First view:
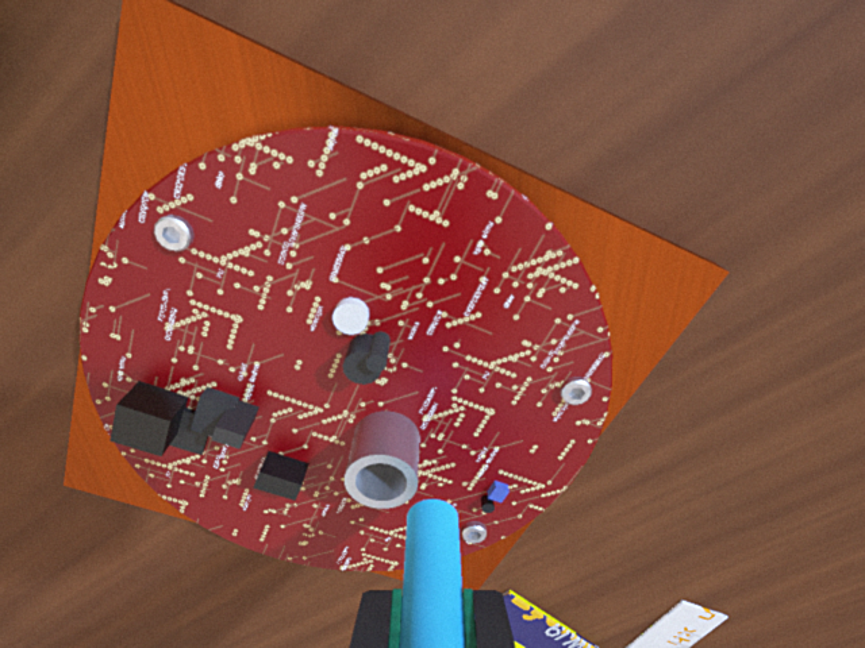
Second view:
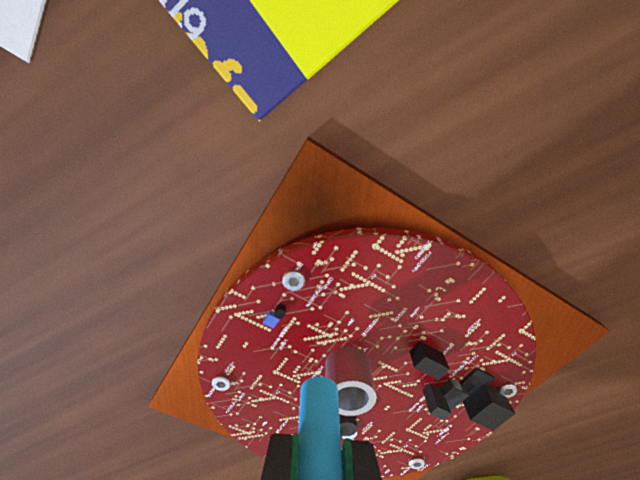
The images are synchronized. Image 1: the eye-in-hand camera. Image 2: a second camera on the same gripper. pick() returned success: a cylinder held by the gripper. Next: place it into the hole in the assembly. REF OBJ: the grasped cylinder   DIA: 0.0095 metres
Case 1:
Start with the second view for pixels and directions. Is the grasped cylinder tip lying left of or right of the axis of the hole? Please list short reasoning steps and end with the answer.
Tip at (319, 386), hole at (351, 399)
Gap along the axis ≈ 2.0 mm
Pushed straight in, it lands at (319, 380)
Its miss has a component of 30.9 px left
Scale that way ≈ 3.72 px/mm
Offset = 30.9 / 3.72 = 8.3 mm
So: Left
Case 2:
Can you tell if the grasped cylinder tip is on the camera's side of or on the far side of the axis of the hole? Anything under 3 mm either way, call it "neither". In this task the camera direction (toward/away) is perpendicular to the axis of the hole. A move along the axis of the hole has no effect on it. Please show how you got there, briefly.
The second view: tip at (319, 386), hole at (351, 399)
The first view: tip at (432, 513), hole at (381, 482)
Let g be the gap along the axis, d the offset away from the second view's camera, and s the offset to the right in the second view
s ≈ -8.3 mm
In the second view it looks -3.4 mm out along the axis: 0.78 g + 0.62 d + 0.03 s = -3.4
In the first view it looks 4.5 mm out along the axis: 0.72 g - 0.65 d + 0.22 s = 4.5
Solving: g = 2.0 mm, d = -7.6 mm
So: Camera's side
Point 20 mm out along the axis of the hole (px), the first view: (368, 583)
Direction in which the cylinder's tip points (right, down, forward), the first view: [0.00, -0.47, 0.88]
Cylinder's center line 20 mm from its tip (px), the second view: (319, 465)
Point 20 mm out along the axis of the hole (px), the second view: (358, 475)
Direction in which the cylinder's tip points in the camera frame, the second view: [0.00, -0.46, 0.89]
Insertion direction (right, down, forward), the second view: [0.00, -0.46, 0.89]
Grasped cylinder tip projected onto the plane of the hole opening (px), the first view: (432, 504)
